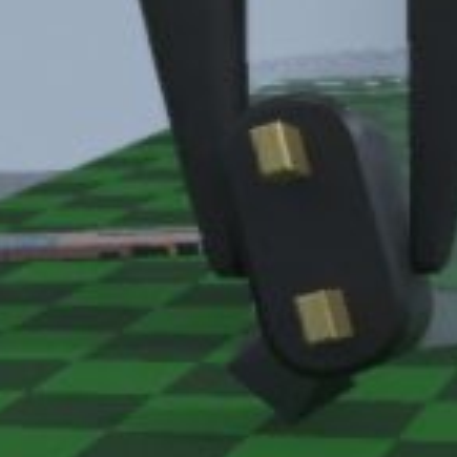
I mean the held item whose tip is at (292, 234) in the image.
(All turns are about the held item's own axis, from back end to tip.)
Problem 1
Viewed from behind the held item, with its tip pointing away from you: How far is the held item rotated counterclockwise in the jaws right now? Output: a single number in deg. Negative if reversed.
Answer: -14
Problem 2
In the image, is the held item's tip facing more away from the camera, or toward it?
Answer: Toward
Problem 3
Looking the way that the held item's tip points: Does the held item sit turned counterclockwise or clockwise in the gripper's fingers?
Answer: Clockwise
